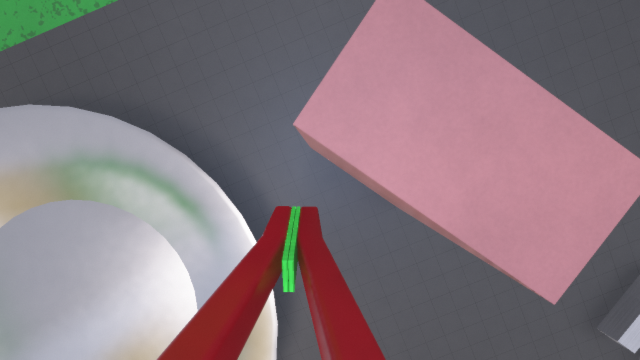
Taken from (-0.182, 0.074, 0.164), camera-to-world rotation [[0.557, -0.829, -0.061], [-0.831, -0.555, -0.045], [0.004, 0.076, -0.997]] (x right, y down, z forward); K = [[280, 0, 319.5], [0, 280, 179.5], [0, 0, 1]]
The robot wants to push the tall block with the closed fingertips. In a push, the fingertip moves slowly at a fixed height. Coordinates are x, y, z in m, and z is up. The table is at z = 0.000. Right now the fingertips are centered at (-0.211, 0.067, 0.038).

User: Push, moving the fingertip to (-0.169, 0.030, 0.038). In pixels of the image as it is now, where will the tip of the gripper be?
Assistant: (416, 188)

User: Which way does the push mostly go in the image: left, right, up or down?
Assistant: right

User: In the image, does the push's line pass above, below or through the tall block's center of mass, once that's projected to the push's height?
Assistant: Below it

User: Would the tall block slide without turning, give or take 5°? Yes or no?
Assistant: No
